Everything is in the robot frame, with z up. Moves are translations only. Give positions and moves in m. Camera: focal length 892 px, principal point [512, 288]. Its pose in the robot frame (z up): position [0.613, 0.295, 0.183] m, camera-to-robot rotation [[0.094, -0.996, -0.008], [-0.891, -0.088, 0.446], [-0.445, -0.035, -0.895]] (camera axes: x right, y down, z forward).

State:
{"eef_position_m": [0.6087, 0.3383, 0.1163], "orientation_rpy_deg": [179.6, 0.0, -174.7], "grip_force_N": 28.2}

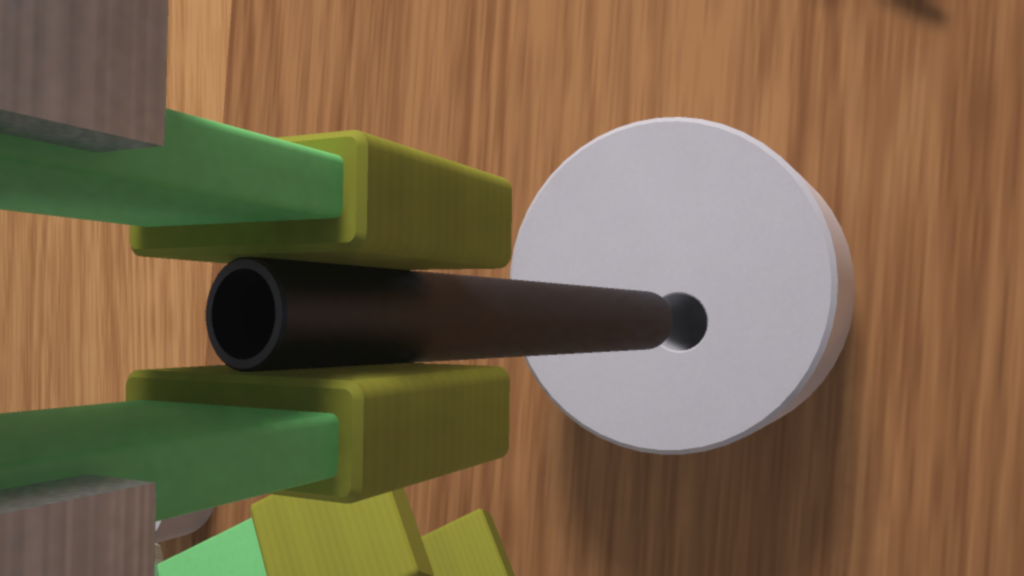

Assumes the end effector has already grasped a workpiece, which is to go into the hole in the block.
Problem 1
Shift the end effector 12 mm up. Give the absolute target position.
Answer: [0.6087, 0.3383, 0.1283]

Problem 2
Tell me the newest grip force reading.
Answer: 28.2 N

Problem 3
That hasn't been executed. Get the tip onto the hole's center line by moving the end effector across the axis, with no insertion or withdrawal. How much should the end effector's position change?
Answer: [-0.0007, 0.0047, 0.0000]
